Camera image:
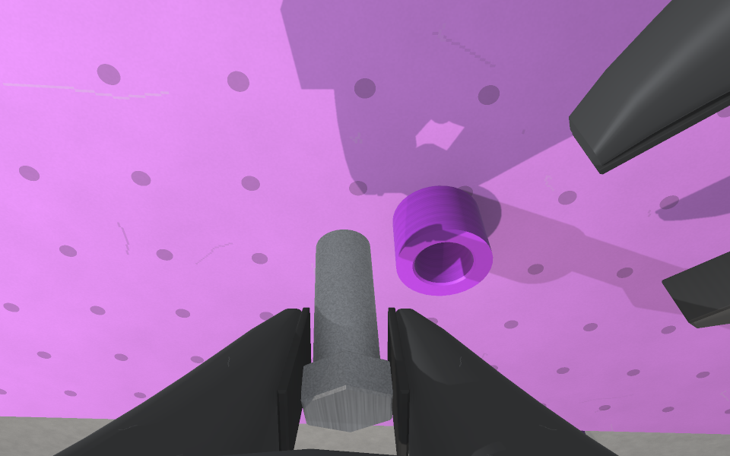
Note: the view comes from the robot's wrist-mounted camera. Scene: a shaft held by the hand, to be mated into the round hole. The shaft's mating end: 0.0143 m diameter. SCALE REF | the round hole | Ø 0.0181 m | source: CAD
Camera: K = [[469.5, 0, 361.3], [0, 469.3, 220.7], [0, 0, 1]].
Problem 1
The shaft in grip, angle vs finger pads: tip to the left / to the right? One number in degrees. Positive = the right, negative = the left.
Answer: -3.0
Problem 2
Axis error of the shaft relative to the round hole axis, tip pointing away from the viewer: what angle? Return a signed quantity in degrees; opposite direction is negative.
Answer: -2.6
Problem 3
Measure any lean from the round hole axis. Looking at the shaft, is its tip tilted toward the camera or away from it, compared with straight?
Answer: toward
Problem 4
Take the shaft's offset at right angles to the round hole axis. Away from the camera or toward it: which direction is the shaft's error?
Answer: Toward the camera.
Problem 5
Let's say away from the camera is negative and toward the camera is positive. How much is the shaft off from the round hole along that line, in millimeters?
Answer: +21.0 mm
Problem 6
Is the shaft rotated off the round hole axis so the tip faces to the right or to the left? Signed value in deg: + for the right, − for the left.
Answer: -2.6
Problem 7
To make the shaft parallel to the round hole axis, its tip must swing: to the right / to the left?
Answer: Right
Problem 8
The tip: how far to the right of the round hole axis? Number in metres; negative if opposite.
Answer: -0.0280
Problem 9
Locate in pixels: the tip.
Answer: (343, 248)
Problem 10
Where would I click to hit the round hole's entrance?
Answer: (444, 264)
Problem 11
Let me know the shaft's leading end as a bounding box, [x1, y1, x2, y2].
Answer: [315, 229, 370, 266]
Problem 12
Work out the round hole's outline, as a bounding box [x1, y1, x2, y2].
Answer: [414, 243, 473, 284]
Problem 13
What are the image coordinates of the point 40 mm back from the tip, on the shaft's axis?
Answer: (347, 393)
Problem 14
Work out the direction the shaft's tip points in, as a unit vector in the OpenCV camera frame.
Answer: [-0.05, -0.69, 0.72]
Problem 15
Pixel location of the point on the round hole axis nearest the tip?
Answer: (449, 292)
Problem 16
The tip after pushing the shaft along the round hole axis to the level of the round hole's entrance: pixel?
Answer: (344, 221)
